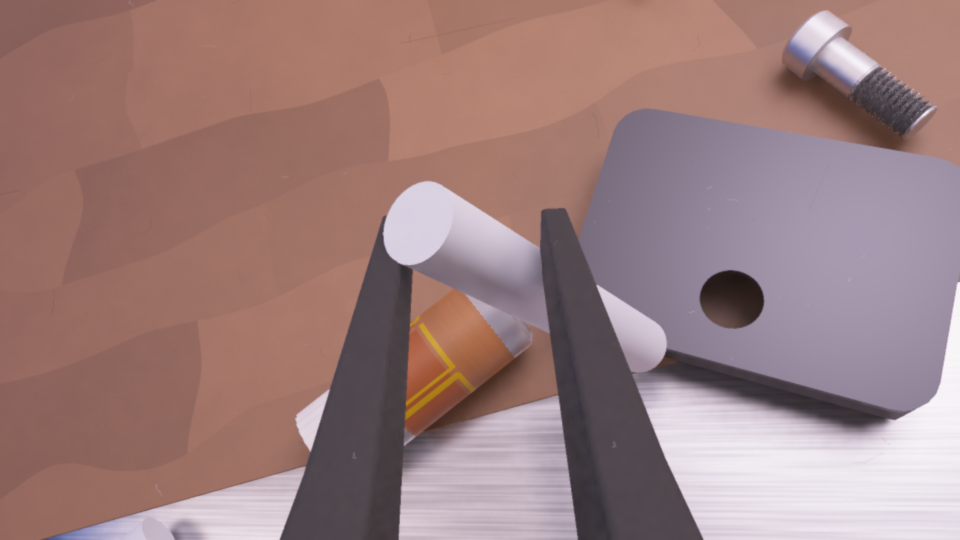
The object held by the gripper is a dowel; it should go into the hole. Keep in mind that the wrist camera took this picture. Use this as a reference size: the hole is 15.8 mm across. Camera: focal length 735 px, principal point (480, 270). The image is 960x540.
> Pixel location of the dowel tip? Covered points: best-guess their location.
(639, 345)

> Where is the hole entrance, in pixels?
(731, 299)

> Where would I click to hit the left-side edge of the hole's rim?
(699, 294)

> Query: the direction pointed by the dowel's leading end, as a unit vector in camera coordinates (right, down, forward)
[0.56, 0.29, 0.78]

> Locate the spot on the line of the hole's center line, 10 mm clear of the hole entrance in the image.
(735, 286)

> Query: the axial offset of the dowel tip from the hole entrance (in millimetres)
10.3 mm

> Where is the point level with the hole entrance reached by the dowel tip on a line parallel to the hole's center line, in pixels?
(640, 355)

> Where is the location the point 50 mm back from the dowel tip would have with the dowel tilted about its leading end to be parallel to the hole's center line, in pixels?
(634, 277)

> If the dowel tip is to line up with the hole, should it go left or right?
right

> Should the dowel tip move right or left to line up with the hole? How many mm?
right, 20.3 mm

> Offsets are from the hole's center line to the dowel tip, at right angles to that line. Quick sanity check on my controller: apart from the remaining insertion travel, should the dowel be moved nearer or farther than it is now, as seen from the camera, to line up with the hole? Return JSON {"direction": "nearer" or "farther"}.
{"direction": "farther"}

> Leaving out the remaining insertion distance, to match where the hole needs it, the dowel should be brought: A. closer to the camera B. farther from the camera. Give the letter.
B

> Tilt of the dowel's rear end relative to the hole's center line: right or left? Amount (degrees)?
left, 21°

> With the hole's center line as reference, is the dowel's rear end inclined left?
yes

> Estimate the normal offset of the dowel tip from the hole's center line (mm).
27.4 mm
